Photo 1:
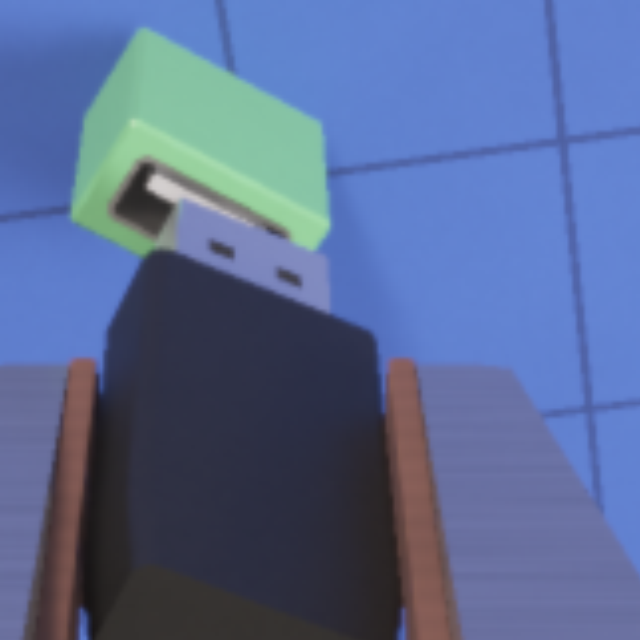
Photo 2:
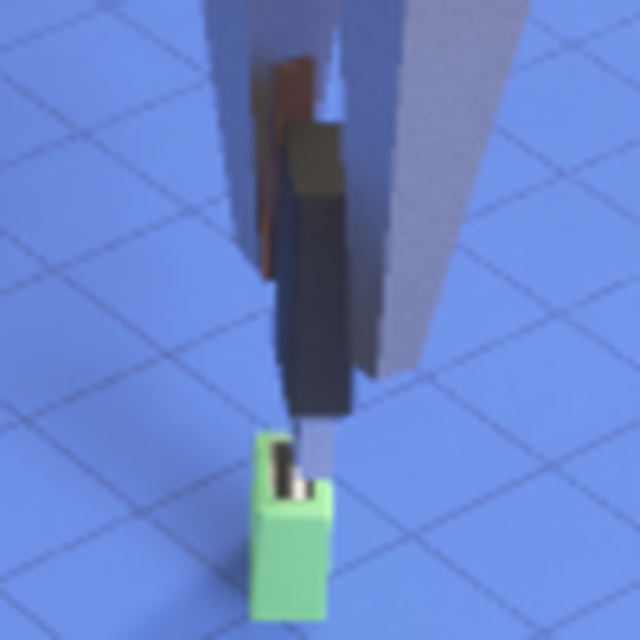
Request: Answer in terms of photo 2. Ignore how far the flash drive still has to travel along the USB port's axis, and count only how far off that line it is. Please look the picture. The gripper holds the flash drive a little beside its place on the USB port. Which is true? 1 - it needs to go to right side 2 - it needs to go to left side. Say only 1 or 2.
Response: 2

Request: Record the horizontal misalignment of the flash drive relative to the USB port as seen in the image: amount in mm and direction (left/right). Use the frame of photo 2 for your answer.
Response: 2.1 mm right

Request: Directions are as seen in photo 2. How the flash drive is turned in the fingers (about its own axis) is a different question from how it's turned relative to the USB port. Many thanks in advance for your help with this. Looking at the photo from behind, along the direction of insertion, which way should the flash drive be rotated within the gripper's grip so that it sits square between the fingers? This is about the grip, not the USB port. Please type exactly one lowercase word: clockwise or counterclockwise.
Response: counterclockwise

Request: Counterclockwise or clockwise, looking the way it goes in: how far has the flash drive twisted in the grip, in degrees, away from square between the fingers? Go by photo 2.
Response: clockwise, 25 degrees

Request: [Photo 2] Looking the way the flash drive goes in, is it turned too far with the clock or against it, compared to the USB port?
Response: Against it

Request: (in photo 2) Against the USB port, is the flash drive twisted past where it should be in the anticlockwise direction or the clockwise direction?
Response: anticlockwise

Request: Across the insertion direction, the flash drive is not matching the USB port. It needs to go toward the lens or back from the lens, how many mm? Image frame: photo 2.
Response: Back from the lens, 2.4 mm.

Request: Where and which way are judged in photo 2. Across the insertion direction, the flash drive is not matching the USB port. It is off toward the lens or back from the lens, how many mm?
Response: Toward the lens, 2.4 mm.

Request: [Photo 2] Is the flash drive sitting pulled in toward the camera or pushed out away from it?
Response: Pulled in toward the camera, 2.4 mm.
